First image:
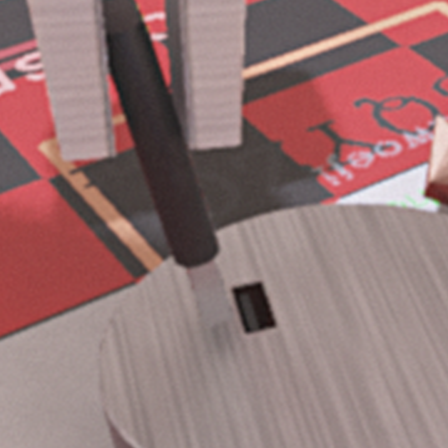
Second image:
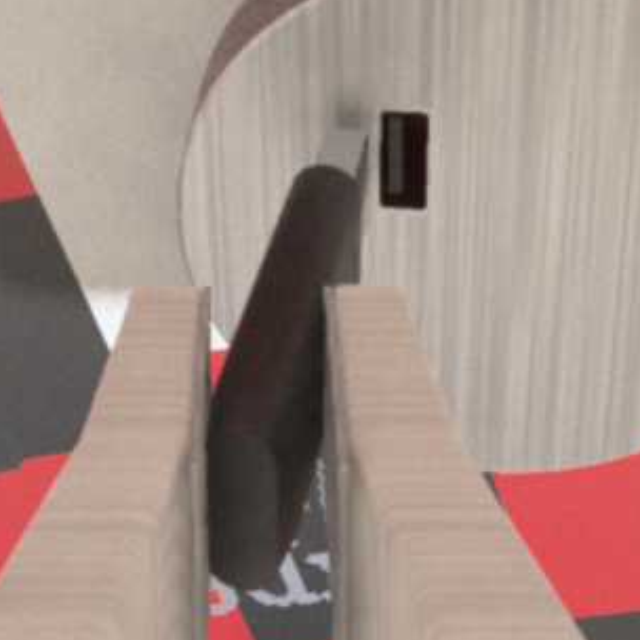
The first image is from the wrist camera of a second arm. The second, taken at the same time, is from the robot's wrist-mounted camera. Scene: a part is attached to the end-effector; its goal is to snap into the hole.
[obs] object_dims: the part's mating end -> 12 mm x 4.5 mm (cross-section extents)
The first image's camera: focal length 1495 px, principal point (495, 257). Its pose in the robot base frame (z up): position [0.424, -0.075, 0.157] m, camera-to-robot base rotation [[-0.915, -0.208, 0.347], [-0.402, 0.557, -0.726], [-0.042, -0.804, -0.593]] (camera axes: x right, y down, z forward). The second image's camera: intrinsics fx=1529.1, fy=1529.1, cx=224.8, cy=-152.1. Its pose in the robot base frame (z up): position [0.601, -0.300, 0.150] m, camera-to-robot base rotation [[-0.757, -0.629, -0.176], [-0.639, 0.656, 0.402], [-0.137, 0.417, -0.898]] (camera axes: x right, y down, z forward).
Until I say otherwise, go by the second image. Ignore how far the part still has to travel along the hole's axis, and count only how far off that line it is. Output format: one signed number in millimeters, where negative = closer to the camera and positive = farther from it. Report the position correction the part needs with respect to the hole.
-0.9
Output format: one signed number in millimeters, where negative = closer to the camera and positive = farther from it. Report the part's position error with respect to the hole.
0.9
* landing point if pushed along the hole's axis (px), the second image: (348, 162)
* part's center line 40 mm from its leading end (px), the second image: (265, 433)
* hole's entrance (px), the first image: (253, 307)
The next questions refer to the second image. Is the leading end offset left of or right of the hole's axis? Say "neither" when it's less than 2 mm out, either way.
left
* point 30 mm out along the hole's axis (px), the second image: (392, 363)
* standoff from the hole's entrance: 0.27 cm
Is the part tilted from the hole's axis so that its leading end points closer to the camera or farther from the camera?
farther
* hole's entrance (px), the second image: (403, 160)
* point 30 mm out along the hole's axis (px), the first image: (225, 143)
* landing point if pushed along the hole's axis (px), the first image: (217, 318)
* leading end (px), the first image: (214, 304)
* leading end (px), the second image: (347, 177)
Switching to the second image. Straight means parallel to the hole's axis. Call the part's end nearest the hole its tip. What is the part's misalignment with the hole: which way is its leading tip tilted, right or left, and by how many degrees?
Right, 6 degrees
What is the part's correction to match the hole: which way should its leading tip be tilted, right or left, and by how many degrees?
Left, 6 degrees
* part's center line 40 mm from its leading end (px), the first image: (136, 71)
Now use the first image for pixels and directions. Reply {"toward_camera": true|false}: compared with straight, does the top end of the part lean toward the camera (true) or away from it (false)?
{"toward_camera": false}
